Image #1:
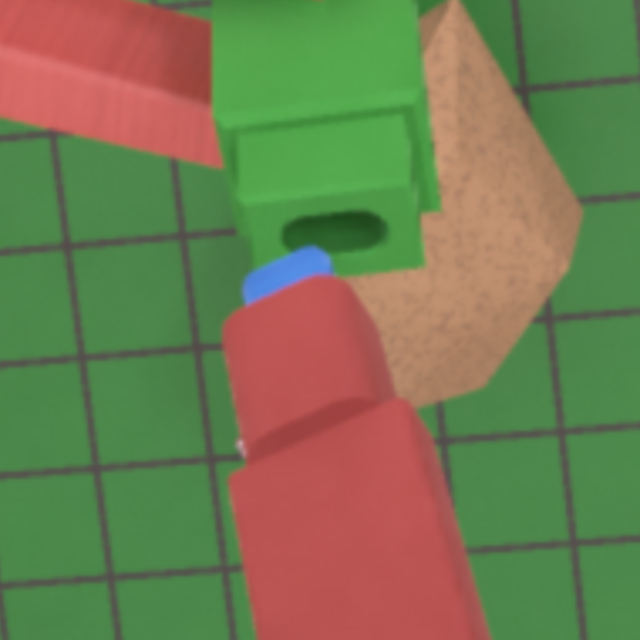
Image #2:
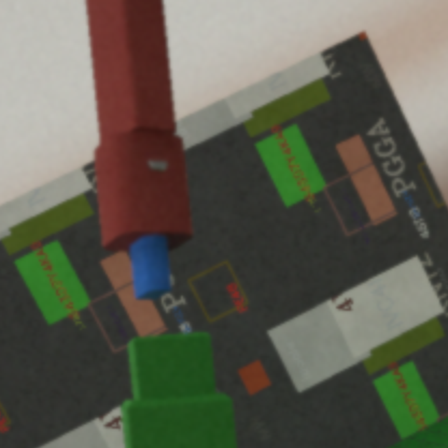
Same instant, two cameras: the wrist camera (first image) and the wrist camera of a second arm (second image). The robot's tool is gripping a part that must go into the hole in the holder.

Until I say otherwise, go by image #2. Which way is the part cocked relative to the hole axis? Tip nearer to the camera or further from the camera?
nearer
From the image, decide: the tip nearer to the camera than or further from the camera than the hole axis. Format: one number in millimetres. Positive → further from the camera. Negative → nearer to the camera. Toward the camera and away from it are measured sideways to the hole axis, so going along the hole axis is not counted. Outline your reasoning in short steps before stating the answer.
Image #2: tip at (153, 294), hole at (167, 336)
Image #1: tip at (286, 273), hole at (333, 236)
Let g be the gap along the axis, d the offset away from image #2's camera, and s the offset to the right in image #2
s ≈ -1.1 mm
In image #2 it looks 4.6 mm out along the axis: 1.0 g - 0.03 d = 4.6
In image #1 it looks -3.2 mm across the axis (right is positive): 1.0 d + 0.02 s = -3.2
Solving: g = 4.5 mm, d = -3.2 mm
Answer: -3.2
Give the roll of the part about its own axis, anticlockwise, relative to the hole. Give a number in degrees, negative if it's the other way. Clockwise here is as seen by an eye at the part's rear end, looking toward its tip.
17
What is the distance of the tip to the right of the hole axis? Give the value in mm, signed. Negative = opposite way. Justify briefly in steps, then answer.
Tip at (153, 294), hole at (167, 336)
Gap along the axis ≈ 4.4 mm
Pushed straight in, it lands at (157, 336)
Its miss has a component of 10.0 px to the left
Scale that way ≈ 9.19 px/mm
Offset = 10.0 / 9.19 = 1.1 mm
Answer: -1.1
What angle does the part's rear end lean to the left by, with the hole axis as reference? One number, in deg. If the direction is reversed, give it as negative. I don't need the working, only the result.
0
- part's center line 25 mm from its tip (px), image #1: (357, 575)
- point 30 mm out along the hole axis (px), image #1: (356, 600)
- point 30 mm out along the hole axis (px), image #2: (139, 58)
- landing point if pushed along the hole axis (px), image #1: (284, 227)
